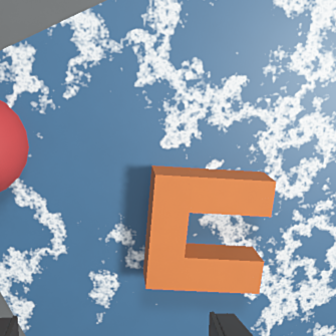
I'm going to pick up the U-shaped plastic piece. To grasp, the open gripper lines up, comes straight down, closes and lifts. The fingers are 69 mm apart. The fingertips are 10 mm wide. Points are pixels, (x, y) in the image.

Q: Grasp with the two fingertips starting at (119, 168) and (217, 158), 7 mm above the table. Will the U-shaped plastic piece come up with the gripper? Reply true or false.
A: false
